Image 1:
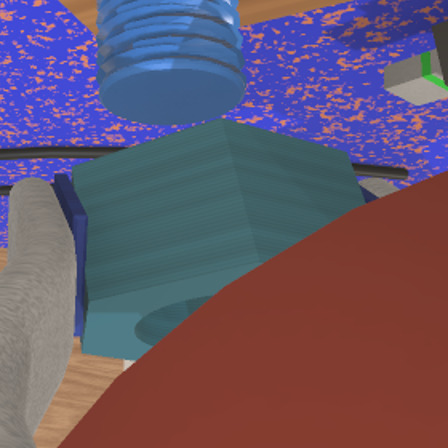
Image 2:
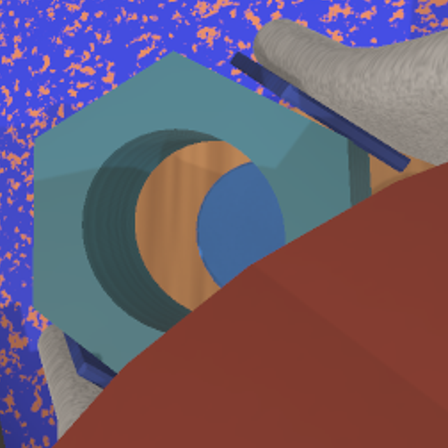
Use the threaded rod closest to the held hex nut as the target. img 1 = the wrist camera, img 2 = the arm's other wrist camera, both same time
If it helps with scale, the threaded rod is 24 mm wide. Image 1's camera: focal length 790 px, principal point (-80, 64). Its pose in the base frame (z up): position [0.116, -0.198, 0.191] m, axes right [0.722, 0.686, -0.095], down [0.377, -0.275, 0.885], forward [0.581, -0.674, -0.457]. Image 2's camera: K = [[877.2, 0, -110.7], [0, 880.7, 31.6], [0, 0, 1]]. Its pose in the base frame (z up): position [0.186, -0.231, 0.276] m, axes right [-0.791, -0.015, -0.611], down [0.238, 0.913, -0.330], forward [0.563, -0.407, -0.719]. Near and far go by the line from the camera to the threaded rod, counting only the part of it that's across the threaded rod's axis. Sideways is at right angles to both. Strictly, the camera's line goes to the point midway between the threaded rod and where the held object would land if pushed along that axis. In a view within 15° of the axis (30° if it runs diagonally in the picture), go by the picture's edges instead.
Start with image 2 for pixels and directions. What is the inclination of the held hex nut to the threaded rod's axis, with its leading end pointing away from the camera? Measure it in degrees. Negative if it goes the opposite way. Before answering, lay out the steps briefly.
Leading end at (220, 228)
20 mm back along its center line: (178, 229)
If it were straight, that would be at (165, 201)
The difference has a component of 23.0 px nearer to the camera
At about 7.94 px/mm, that's 23.0 / 7.94 = 2.9 mm
Its rear end leans asin(2.9 / 20) = 8° that way, so its leading end points further from the camera
=> 8
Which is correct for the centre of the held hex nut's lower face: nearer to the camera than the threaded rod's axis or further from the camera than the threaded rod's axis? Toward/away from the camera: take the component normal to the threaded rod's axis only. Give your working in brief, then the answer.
Image 2: leading end at (220, 228), threaded rod at (269, 231)
Image 1: leading end at (194, 193), threaded rod at (170, 99)
Let g be the gap along the axis, d the offset away from image 2's camera, and s the offset downward in image 2
s ≈ 2.9 mm
In image 2 it looks 5.6 mm out along the axis: 0.31 g + 0.95 d - 0.03 s = 5.6
In image 1 it looks 14.8 mm out along the axis: 0.9 g + 0.42 d + 0.04 s = 14.8
Solving: g = 16.0 mm, d = 0.8 mm
=> further
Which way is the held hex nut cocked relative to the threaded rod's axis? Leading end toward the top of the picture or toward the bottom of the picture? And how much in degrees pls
7 deg up
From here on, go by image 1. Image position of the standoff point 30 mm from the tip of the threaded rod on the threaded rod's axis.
(180, 283)
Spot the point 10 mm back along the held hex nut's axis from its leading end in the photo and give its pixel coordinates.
(208, 254)
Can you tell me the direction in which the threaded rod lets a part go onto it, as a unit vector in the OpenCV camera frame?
[0.09, -0.88, 0.46]
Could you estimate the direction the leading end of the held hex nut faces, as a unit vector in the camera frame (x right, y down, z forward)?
[0.01, -0.80, 0.60]
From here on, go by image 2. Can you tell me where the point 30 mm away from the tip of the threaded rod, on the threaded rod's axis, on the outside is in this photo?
(199, 192)
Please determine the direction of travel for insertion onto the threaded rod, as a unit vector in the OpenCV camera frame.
[0.61, 0.33, 0.72]
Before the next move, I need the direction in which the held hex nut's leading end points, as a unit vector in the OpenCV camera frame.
[0.56, 0.17, 0.81]
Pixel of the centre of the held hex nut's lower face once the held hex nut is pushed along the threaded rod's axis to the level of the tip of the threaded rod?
(255, 245)
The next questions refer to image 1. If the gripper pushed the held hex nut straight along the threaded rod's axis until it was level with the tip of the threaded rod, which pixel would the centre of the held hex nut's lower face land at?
(188, 101)
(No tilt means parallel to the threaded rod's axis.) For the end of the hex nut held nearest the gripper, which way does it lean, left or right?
right
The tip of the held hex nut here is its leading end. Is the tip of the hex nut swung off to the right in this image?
No.
